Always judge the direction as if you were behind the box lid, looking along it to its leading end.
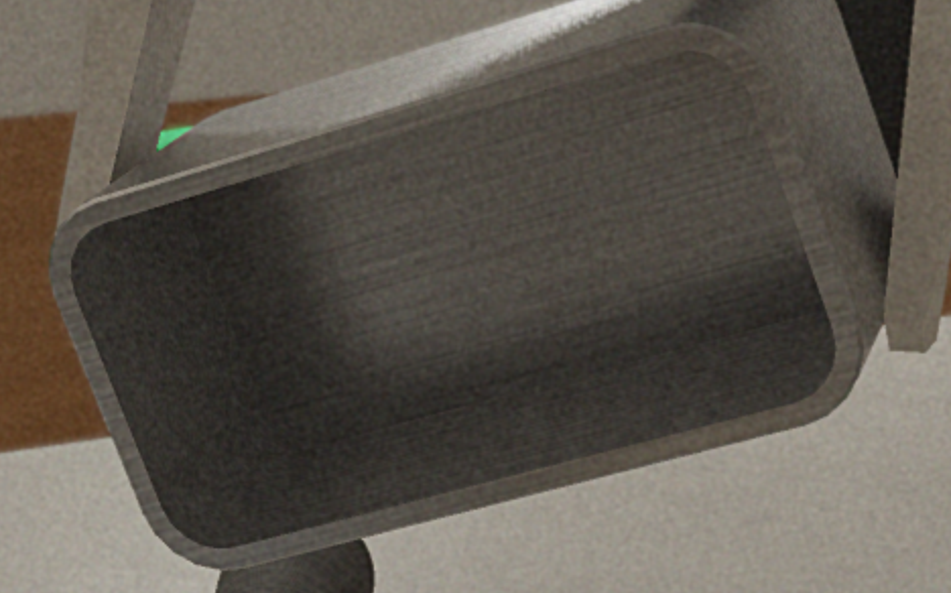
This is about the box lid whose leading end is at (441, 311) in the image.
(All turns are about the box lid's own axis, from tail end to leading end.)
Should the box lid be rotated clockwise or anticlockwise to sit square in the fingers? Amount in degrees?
Anticlockwise, 20°
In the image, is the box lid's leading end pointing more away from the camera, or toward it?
Toward
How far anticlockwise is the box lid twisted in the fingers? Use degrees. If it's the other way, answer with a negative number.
-20
